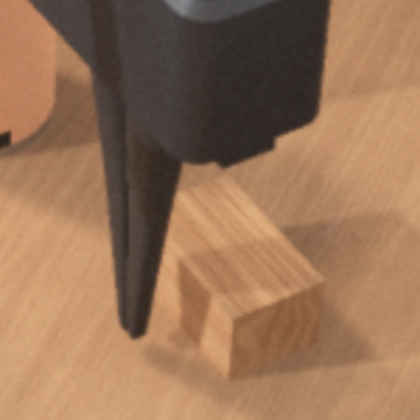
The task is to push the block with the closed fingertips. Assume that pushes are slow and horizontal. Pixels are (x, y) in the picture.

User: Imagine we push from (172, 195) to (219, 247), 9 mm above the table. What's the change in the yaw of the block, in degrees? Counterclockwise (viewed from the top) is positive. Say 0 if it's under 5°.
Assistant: -9
